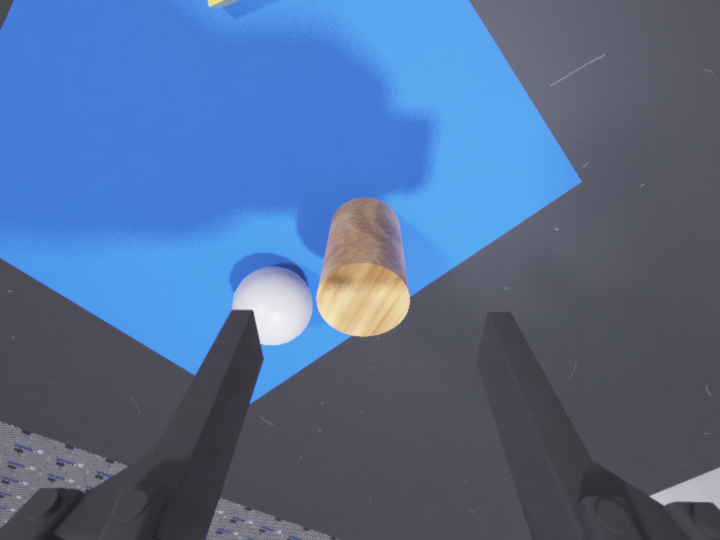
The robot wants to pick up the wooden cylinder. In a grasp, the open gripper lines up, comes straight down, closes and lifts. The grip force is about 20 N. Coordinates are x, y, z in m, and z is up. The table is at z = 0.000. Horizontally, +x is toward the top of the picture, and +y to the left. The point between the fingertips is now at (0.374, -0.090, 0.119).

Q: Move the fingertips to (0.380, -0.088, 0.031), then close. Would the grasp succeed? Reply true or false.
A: false

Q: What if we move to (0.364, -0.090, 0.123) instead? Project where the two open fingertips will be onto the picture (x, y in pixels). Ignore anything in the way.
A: (260, 370) and (479, 373)

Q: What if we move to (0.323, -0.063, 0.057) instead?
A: (250, 324) and (379, 325)

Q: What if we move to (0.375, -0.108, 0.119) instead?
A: (319, 335) and (544, 337)

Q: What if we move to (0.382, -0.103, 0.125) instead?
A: (294, 333) and (540, 335)
